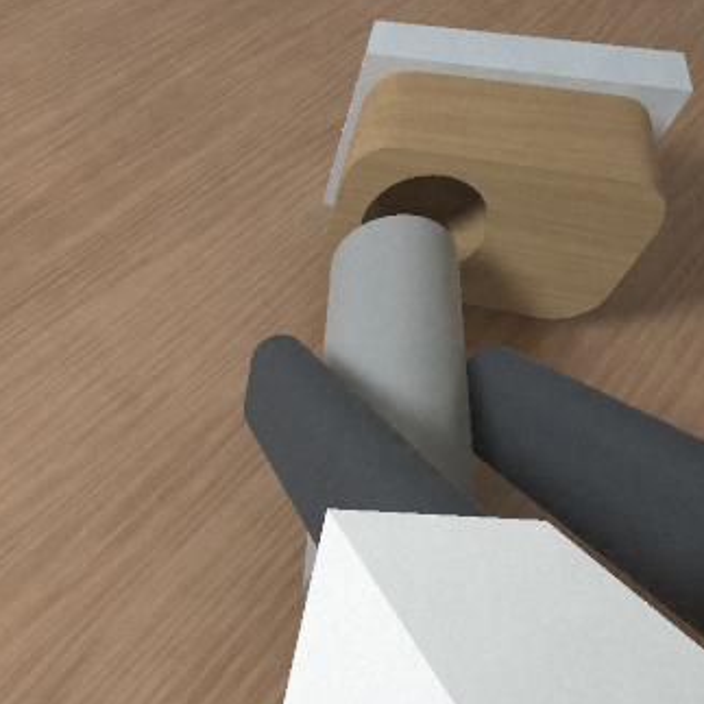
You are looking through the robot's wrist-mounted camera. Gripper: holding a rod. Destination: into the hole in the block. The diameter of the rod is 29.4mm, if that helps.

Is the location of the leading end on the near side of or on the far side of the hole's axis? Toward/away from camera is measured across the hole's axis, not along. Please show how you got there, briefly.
Leading end at [392, 265], hole at [421, 227]
Gap along the axis ≈ 11.5 mm
Pushed straight in, it lands at [397, 238]
Its miss has a component of 10.7 px to the far side
Scale that way ≈ 3.34 px/mm
Offset = 10.7 / 3.34 = 3.2 mm
Answer: far side
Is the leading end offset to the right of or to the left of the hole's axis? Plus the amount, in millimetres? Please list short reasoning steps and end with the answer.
Leading end at [392, 265], hole at [421, 227]
Gap along the axis ≈ 11.5 mm
Pushed straight in, it lands at [397, 238]
Its miss has a component of 23.2 px left
Scale that way ≈ 4.21 px/mm
Offset = 23.2 / 4.21 = 5.5 mm
Answer: left, 5.5 mm
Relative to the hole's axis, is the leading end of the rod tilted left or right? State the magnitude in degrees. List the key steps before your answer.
Leading end at [392, 265]
50 mm back along its center line: [390, 411]
If it were straight, that would be at [367, 407]
The difference has a component of 23.5 px right
At about 5.01 px/mm, that's 23.5 / 5.01 = 4.7 mm
Its rear end leans asin(4.7 / 50) = 5° that way, so its leading end points left
Answer: left, 5°
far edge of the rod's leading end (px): [385, 309]
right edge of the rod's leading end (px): [457, 263]
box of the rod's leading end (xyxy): [331, 214, 458, 309]
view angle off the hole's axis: 34°
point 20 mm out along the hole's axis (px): [414, 276]
